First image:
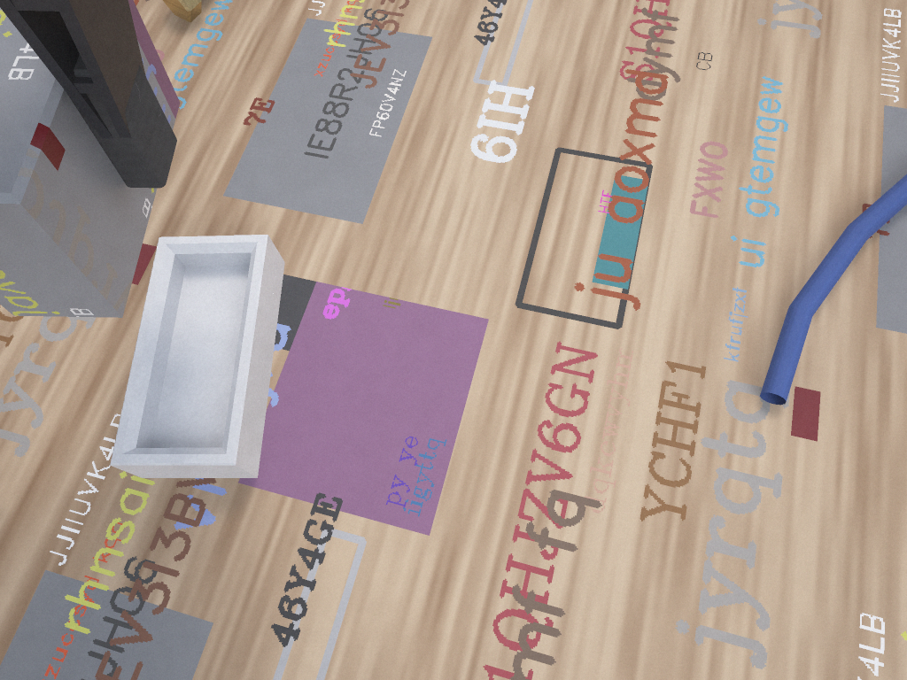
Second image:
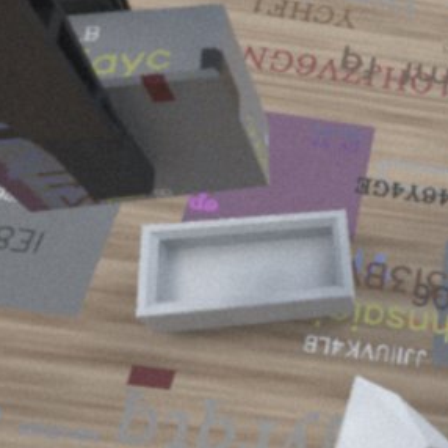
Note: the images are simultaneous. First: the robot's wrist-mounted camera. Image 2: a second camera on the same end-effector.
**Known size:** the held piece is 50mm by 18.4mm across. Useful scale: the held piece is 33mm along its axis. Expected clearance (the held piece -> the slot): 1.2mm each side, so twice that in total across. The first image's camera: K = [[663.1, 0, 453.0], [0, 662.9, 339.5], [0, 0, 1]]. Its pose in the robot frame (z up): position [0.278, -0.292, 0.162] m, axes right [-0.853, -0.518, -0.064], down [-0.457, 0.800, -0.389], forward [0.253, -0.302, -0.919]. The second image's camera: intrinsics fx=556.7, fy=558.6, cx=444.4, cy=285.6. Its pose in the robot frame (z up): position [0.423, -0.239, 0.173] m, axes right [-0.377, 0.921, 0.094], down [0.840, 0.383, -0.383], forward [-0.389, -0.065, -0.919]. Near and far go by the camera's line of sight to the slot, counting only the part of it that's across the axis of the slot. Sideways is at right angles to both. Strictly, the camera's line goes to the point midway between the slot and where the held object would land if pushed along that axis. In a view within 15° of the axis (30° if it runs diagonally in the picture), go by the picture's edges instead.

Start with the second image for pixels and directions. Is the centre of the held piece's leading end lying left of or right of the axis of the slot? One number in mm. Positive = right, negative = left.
-7.2
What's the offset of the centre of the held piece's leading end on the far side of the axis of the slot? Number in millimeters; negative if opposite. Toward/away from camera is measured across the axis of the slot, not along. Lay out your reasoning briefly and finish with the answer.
The second image: bottom at (157, 168), slot at (246, 260)
The first image: bottom at (106, 202), slot at (193, 341)
Let g be the gap along the axis, d the offset away from the second image's camera, and s the offset to the right in the second image
s ≈ -7.2 mm
In the second image it looks 26.7 mm out along the axis: 0.48 g + 0.88 d + 0.04 s = 26.7
In the first image it looks 29.2 mm out along the axis: 0.55 g - 0.33 d - 0.76 s = 29.2
Solving: g = 46.4 mm, d = 5.4 mm
Answer: 5.4
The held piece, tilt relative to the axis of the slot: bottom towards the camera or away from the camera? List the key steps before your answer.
If it were straight, the held piece would be seen about 39° from end-on
It's seen about 45° from end-on
Its back end leans 45 - 39 = 6° away from the camera, so its bottom points towards the camera
Answer: Towards
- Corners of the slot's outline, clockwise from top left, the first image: (171, 250), (248, 248), (218, 445), (131, 445)
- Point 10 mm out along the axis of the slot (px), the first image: (175, 325)
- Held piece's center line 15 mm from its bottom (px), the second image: (123, 120)
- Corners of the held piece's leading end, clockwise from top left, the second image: (51, 151), (265, 129), (265, 185), (38, 210)
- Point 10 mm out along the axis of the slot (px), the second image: (238, 245)
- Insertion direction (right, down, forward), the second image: [-0.09, 0.38, 0.92]
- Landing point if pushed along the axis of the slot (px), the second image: (215, 257)
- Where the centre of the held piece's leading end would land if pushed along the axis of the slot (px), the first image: (206, 308)
